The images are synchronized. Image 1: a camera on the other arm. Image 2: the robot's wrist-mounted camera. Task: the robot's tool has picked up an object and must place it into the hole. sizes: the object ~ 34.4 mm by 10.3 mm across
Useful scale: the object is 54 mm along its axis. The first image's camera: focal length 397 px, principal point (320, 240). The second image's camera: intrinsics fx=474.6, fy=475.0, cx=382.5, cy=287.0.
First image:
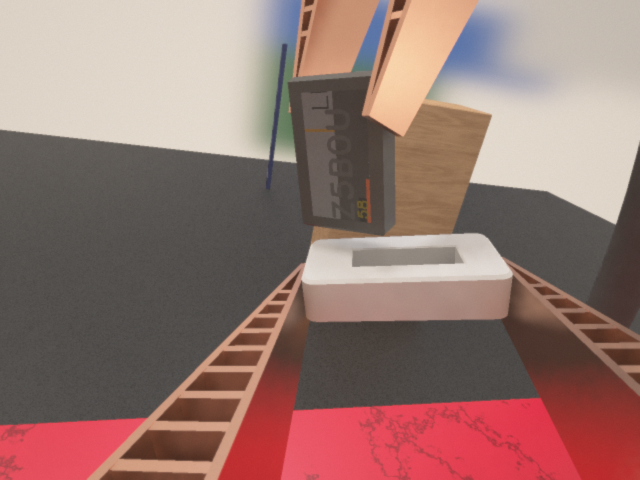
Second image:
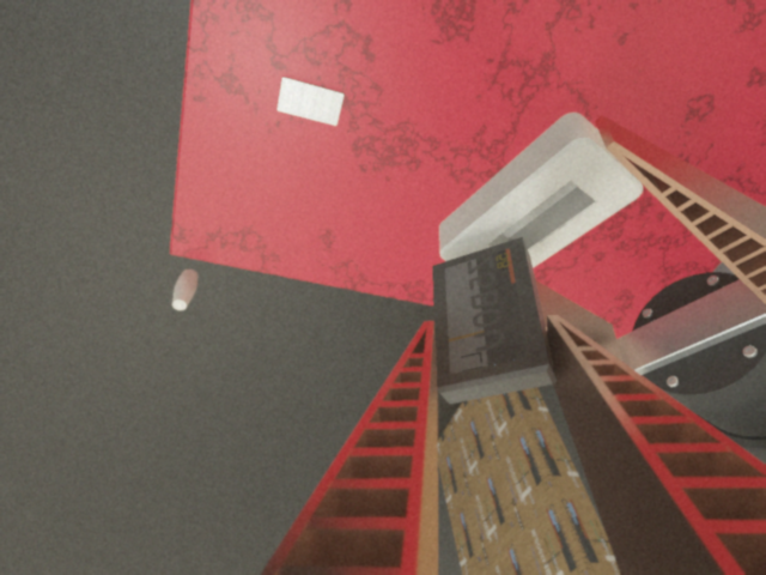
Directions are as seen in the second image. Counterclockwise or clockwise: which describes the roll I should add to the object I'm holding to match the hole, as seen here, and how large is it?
Counterclockwise, 26°.
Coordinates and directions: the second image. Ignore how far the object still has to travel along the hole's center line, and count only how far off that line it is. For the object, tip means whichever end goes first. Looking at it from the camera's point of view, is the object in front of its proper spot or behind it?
behind
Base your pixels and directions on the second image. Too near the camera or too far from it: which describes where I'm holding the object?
Too far from it.
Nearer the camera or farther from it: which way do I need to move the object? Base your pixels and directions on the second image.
Nearer the camera.
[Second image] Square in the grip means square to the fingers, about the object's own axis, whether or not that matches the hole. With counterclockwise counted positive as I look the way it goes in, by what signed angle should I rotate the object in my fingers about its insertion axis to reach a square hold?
-19°
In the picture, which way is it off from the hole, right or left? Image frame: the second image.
left
